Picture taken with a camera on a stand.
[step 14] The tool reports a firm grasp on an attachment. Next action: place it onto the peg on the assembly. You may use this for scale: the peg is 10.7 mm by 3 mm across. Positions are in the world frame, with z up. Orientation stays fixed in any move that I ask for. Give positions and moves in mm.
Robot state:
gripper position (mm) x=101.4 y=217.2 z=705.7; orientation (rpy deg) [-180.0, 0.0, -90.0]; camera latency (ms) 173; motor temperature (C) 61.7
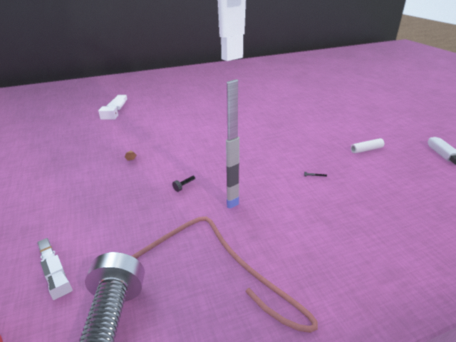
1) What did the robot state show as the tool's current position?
x=101.4 y=217.2 z=705.7
